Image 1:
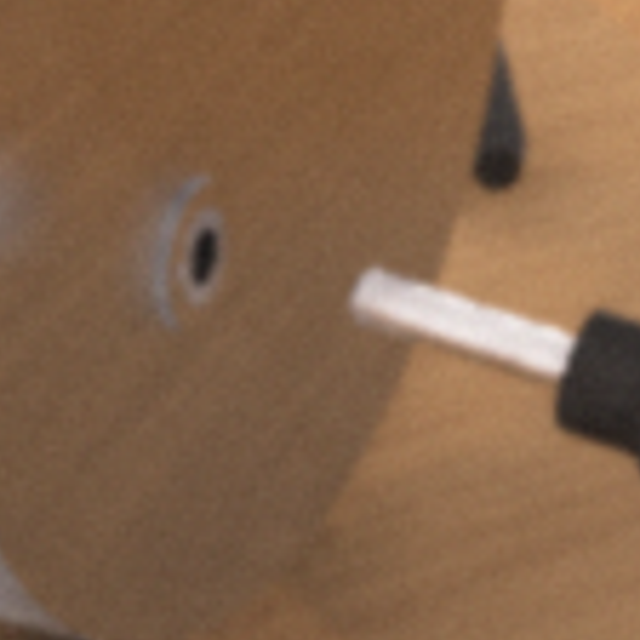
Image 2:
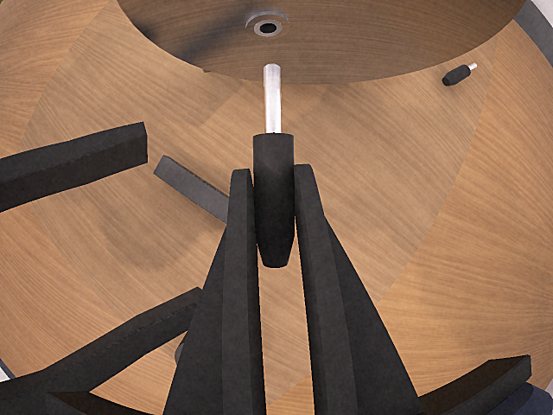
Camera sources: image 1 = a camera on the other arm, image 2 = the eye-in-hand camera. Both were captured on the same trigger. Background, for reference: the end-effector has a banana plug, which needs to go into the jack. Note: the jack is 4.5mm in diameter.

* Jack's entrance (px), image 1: [203, 256]
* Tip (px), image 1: [360, 293]
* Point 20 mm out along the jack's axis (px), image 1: [450, 315]
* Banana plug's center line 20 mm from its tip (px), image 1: [606, 378]
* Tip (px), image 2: [271, 66]
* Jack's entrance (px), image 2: [268, 28]
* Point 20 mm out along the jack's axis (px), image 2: [274, 91]
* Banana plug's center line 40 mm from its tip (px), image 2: [274, 232]
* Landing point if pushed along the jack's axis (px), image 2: [267, 28]
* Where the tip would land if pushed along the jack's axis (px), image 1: [203, 256]
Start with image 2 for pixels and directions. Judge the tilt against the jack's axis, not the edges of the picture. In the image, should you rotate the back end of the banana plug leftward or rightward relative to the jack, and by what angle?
Rightward, 4°
